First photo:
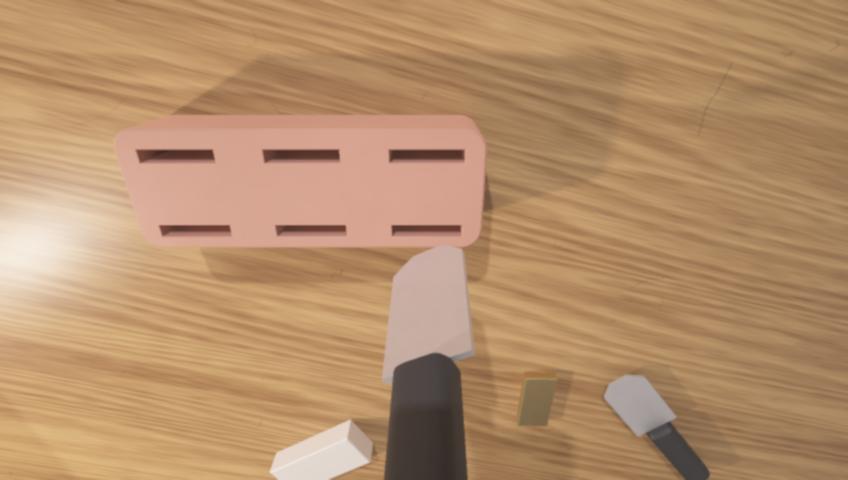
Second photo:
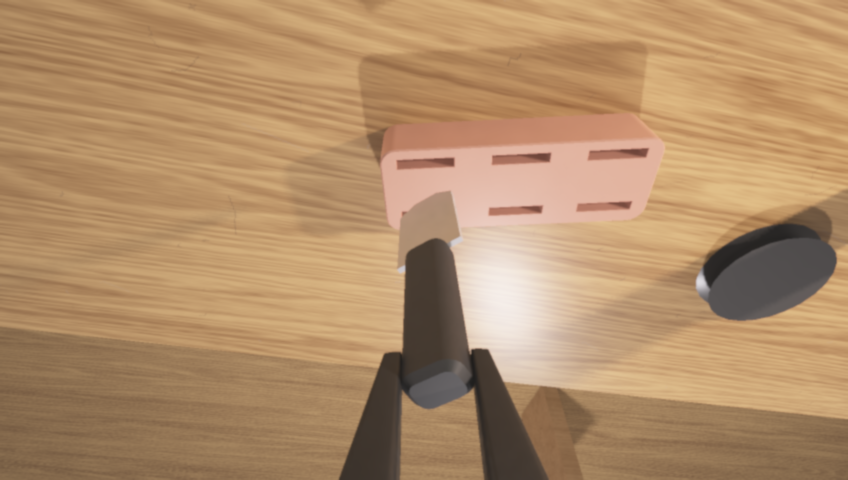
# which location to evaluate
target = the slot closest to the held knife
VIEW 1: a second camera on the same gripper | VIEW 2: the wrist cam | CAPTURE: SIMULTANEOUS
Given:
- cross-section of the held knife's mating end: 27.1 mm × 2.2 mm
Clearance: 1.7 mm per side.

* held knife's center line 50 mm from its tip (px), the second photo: x=429, y=253
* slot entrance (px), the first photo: x=426, y=231
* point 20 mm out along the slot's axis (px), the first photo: x=427, y=252
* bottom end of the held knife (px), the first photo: x=428, y=251
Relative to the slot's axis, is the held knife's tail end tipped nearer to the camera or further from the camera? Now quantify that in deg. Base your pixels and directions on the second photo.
nearer, 10°
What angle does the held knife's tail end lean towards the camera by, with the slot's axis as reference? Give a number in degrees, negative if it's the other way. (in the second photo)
10
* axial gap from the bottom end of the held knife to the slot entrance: 27.4 mm
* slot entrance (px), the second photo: x=425, y=163
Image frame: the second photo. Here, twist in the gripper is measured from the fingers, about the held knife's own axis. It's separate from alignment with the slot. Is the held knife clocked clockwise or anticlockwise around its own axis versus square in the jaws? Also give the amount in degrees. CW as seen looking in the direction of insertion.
anticlockwise, 28°
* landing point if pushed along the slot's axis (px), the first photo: x=427, y=221
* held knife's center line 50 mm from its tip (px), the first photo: x=427, y=363
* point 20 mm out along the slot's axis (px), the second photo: x=425, y=183
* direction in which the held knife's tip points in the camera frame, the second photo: [-0.02, -0.49, 0.87]
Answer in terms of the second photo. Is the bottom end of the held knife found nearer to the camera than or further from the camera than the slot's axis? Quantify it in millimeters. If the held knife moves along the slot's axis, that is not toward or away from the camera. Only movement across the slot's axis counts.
further, 4.4 mm
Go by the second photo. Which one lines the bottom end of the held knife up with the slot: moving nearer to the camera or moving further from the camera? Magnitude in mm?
nearer, 4.4 mm
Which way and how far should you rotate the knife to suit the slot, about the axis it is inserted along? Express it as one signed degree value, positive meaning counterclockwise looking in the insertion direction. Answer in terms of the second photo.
-28°
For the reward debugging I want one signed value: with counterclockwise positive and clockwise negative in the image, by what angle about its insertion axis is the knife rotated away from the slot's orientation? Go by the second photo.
28°
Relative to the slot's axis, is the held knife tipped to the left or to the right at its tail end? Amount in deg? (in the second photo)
right, 1°
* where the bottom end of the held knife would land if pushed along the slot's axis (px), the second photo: x=425, y=171
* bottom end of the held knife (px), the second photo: x=426, y=199
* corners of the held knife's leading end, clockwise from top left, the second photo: x=414, y=204, x=436, y=192, x=437, y=194, x=416, y=206
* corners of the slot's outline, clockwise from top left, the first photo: x=391, y=225, x=462, y=225, x=461, y=236, x=392, y=236
